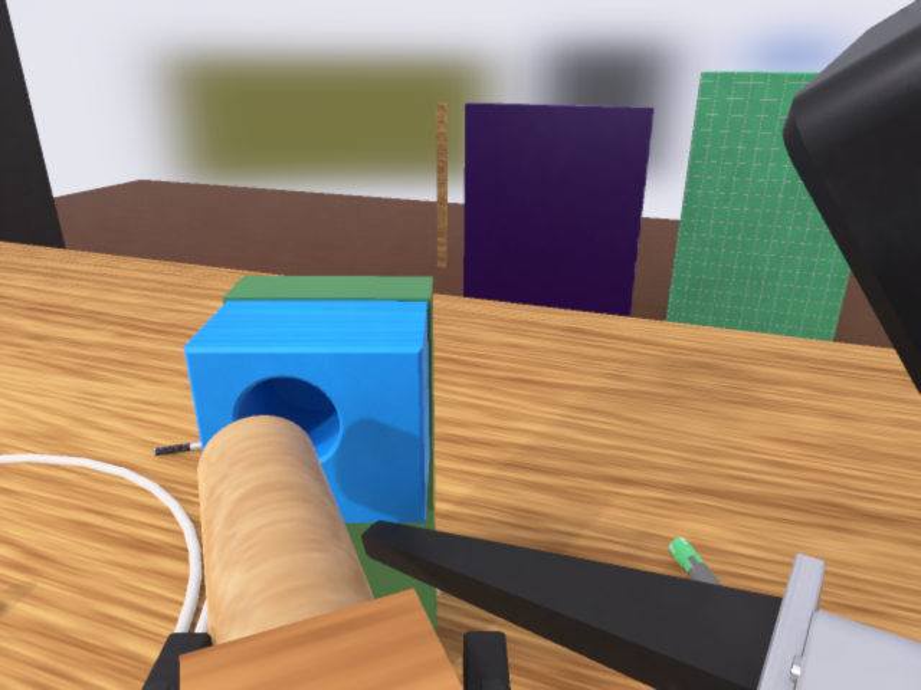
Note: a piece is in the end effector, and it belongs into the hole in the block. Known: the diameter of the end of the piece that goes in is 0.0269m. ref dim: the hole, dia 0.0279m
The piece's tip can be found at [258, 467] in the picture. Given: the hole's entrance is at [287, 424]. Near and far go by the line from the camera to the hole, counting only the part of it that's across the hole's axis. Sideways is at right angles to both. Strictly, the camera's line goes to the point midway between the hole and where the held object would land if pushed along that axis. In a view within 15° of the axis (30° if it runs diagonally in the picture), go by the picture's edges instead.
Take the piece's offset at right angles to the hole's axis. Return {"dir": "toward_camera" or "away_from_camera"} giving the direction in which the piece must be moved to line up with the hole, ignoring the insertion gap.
{"dir": "away_from_camera"}
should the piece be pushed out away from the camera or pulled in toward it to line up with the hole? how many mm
pushed out away from the camera, 2.3 mm
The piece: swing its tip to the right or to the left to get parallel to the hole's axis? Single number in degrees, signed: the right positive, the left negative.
18
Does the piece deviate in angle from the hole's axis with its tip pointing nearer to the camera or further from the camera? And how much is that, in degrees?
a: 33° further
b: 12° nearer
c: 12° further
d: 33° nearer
c
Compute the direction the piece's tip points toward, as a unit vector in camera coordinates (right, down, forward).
[-0.38, -0.34, 0.86]
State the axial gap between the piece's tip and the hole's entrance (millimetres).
24.8 mm
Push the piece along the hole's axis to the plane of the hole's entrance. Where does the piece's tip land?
[283, 414]
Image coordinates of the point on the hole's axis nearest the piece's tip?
[263, 477]
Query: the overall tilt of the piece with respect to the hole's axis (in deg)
22°
